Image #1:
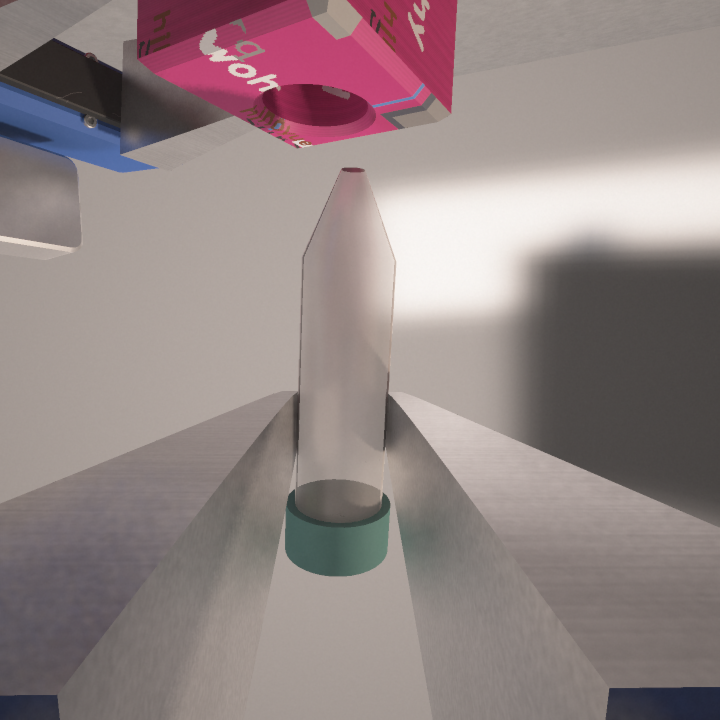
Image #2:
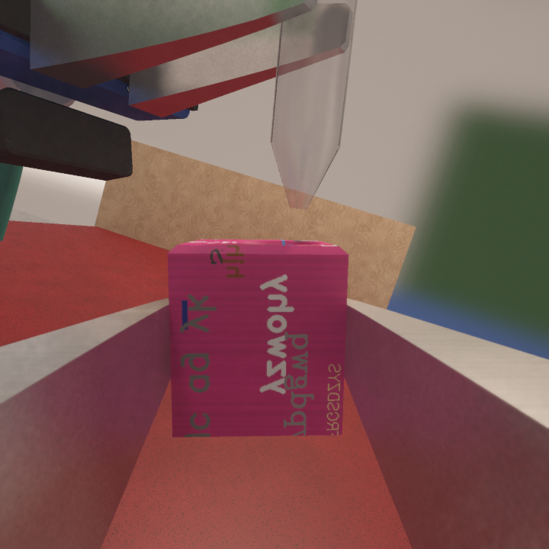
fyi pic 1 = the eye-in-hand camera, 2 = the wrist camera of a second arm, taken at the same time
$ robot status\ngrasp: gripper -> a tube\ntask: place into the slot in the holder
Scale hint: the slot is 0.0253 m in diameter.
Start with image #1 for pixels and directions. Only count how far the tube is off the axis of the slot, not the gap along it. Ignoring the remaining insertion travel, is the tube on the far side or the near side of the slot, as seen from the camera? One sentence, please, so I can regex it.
It is on the far side.

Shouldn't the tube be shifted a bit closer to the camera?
Yes

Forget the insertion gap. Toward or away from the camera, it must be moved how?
Toward the camera

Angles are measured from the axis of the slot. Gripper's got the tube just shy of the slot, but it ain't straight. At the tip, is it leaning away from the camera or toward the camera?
Toward

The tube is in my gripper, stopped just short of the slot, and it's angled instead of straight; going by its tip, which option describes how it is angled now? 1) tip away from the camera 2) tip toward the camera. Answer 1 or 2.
2

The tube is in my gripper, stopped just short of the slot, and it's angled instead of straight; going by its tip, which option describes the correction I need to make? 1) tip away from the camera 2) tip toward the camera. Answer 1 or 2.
1

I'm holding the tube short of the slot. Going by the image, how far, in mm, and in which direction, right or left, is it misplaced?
10 mm, right

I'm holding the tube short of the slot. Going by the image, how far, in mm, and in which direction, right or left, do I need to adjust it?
10 mm, left
